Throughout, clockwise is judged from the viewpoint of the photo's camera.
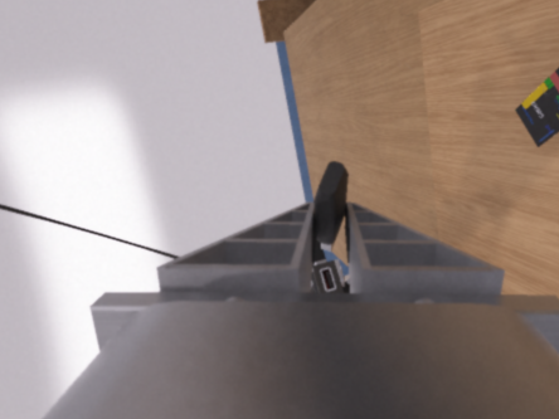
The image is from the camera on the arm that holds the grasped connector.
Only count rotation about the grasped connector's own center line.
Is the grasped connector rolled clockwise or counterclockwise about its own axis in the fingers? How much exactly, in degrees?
clockwise, 19°
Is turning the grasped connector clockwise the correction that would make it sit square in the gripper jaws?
no
